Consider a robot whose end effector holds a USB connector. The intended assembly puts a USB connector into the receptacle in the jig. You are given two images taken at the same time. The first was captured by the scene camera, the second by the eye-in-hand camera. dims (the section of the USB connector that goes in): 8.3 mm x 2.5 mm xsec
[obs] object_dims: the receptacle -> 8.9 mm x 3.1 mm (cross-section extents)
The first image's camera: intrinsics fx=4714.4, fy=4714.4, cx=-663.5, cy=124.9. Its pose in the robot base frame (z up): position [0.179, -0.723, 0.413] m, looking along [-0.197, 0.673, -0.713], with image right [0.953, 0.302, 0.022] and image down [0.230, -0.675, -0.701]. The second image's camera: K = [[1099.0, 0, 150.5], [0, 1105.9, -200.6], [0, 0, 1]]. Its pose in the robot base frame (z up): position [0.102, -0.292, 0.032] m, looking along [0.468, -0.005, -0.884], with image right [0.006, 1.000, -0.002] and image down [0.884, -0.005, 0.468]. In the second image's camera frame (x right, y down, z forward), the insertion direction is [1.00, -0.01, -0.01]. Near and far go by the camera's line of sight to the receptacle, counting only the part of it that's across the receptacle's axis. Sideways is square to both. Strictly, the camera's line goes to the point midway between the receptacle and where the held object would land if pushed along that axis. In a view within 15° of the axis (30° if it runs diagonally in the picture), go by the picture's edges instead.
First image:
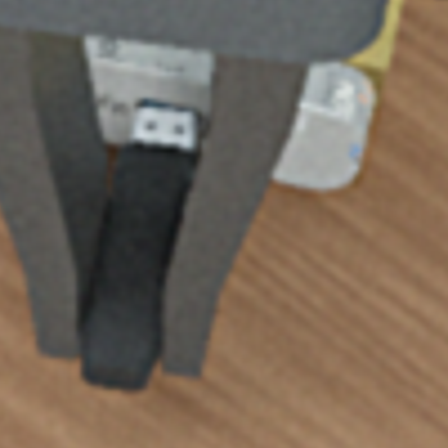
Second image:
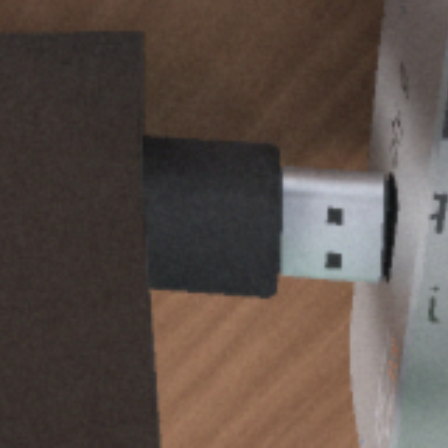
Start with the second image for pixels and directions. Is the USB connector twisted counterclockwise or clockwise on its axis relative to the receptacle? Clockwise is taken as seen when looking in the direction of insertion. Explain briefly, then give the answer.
Across its tip, its midline runs from (381, 277) to (387, 178)
Matched to the receptacle, that would run from (381, 271) to (387, 184)
So it's rolled about 7° counterclockwise
Answer: Counterclockwise

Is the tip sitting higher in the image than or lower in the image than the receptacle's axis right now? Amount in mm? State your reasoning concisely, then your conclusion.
Tip at (384, 228), receptacle at (389, 228)
Gap along the axis ≈ 0.3 mm
Pushed straight in, it lands at (389, 228)
Its miss has a component of 0.3 px toward the bottom of the picture
Scale that way ≈ 16.26 px/mm
Offset = 0.3 / 16.26 = 0.0 mm
Answer: 0.0 mm

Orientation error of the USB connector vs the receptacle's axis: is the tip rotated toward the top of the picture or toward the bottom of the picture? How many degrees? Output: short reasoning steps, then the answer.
Tip at (384, 228)
10 mm back along its center line: (234, 218)
If it were straight, that would be at (234, 230)
The difference has a component of 11.8 px toward the top of the picture
At about 16.04 px/mm, that's 11.8 / 16.04 = 0.7 mm
Its rear end leans asin(0.7 / 10) = 4° that way, so its tip points toward the bottom of the picture
Answer: 4° down

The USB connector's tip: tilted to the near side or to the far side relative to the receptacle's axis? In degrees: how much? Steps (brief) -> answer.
If it were straight, the USB connector would be seen about 79° from end-on
It's seen about 86° from end-on
Its rear end leans 86 - 79 = 7° to the far side, so its tip points to the near side
Answer: 7° to the near side
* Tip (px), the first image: (168, 114)
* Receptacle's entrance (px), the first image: (169, 113)
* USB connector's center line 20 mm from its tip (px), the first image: (143, 235)
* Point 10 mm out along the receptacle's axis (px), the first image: (155, 165)
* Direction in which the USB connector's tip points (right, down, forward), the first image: [0.26, -0.77, 0.59]
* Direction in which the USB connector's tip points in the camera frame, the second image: [0.99, 0.02, -0.13]
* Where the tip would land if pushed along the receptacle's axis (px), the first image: (169, 113)
